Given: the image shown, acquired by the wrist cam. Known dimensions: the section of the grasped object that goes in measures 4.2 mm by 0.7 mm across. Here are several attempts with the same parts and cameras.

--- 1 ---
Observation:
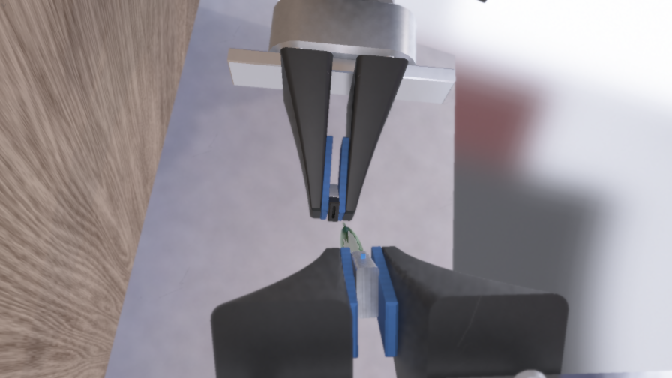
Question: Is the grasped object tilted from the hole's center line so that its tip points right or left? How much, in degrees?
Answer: left, 4°
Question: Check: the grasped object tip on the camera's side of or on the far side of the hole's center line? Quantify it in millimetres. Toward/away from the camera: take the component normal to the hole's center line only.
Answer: far side, 1.6 mm
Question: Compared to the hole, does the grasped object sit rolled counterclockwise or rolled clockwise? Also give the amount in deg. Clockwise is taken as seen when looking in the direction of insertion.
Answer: counterclockwise, 6°
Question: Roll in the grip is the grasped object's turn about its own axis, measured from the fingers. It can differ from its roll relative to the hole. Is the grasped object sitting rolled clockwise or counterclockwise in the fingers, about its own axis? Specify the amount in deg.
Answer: 0°
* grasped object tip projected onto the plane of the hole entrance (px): (342, 216)
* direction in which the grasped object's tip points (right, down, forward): [-0.10, -0.22, 0.97]

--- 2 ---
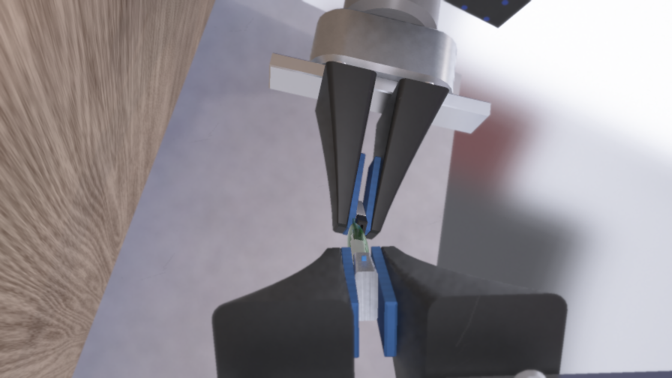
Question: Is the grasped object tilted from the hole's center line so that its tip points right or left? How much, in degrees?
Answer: 0°
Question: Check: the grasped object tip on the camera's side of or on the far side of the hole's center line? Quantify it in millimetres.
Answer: camera's side, 6.9 mm
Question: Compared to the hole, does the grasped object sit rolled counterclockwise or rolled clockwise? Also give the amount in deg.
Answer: counterclockwise, 14°
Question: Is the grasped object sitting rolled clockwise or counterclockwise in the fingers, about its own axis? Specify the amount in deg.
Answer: 0°
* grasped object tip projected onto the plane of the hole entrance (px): (351, 212)
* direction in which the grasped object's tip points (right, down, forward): [-0.03, -0.27, 0.96]

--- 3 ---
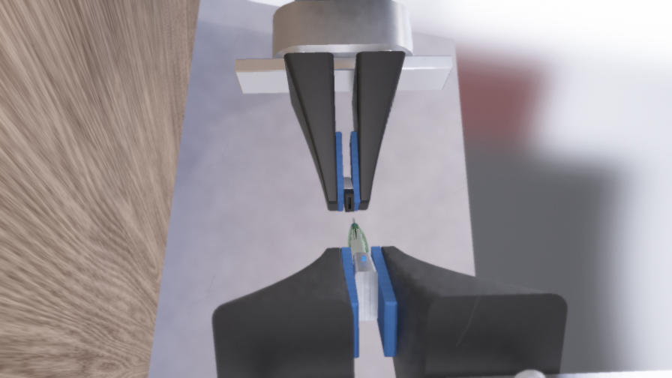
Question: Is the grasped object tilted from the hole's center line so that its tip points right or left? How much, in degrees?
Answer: 0°
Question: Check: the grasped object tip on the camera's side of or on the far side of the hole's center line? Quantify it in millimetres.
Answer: 0.0 mm
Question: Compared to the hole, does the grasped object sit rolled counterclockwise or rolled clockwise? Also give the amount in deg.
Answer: 0°
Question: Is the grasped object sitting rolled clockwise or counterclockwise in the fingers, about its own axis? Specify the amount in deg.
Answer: 0°
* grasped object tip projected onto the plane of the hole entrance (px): (349, 203)
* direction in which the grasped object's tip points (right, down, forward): [-0.03, -0.27, 0.96]

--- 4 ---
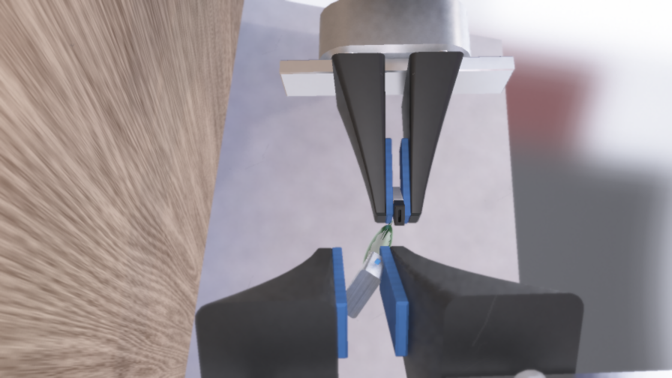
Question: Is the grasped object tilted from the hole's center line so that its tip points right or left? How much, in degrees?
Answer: right, 11°
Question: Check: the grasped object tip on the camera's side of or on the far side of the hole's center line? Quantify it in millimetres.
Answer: camera's side, 0.9 mm
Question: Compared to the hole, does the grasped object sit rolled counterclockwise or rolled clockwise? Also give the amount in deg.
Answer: clockwise, 31°
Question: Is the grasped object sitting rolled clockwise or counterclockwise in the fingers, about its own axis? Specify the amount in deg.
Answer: clockwise, 31°
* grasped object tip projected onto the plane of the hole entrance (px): (387, 215)
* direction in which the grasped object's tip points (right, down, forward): [0.25, -0.25, 0.94]

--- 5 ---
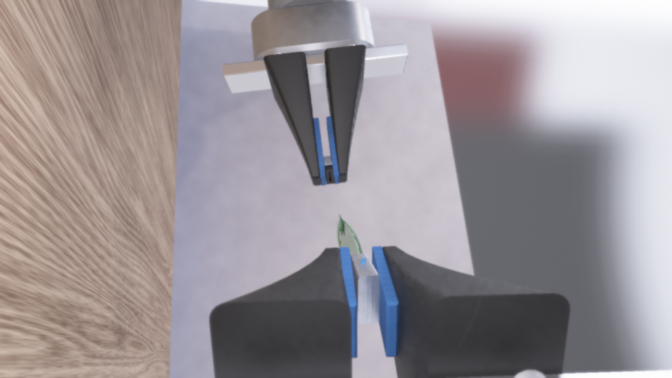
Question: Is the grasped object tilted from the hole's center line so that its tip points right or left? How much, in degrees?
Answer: left, 4°
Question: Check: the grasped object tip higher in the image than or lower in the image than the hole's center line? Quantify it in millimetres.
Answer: higher, 1.3 mm
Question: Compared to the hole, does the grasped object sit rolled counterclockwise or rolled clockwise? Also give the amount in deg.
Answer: clockwise, 5°
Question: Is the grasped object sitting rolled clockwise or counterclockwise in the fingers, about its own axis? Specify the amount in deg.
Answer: 0°
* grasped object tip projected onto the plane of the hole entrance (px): (330, 173)
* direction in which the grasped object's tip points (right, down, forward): [-0.13, -0.31, 0.94]

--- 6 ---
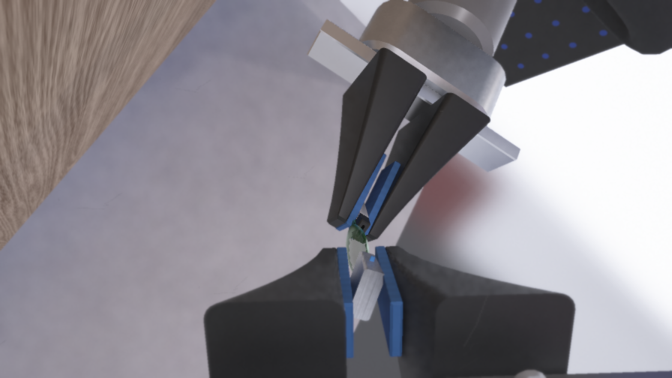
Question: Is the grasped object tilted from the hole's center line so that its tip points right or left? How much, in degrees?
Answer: left, 1°
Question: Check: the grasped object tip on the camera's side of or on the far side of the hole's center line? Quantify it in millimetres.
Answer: camera's side, 2.3 mm
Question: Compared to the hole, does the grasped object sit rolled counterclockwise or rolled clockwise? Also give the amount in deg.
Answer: counterclockwise, 14°
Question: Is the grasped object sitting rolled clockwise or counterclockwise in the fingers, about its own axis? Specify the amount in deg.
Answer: clockwise, 19°
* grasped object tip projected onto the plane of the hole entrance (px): (352, 225)
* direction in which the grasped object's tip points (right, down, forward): [-0.04, -0.25, 0.97]

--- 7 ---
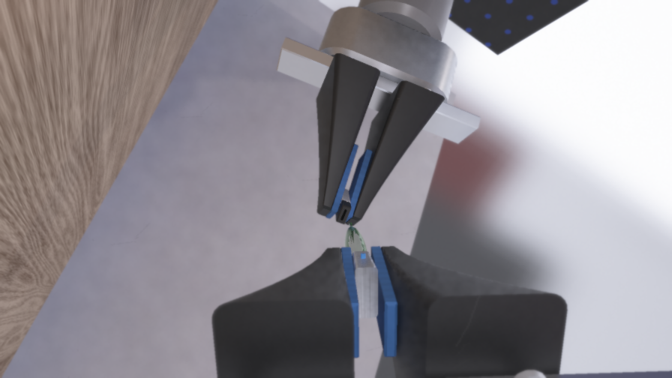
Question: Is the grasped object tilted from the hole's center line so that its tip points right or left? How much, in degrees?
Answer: left, 2°
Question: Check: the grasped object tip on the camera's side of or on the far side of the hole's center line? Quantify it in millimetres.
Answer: camera's side, 3.0 mm
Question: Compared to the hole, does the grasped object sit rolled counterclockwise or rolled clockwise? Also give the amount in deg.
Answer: counterclockwise, 23°
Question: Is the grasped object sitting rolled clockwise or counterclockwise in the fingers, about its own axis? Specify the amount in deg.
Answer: 0°
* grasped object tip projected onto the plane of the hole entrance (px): (346, 206)
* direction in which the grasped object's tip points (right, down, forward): [-0.05, -0.22, 0.97]

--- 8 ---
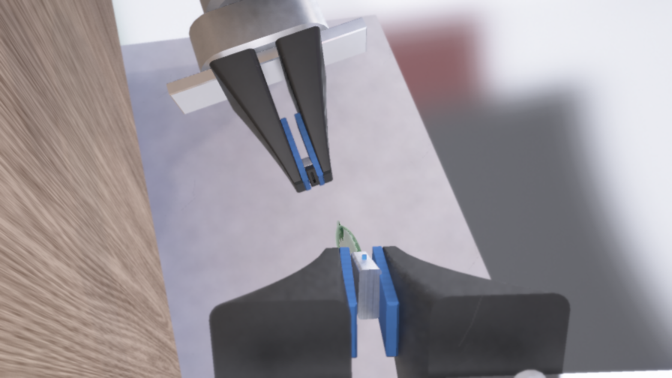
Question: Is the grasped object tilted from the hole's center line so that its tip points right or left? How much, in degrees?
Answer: 0°
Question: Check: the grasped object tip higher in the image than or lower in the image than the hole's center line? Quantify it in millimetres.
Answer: lower, 8.4 mm
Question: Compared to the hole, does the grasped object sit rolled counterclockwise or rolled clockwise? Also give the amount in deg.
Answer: clockwise, 20°
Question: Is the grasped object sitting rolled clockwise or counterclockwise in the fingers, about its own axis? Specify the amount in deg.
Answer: clockwise, 2°
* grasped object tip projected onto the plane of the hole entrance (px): (324, 199)
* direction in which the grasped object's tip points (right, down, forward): [-0.15, -0.24, 0.96]
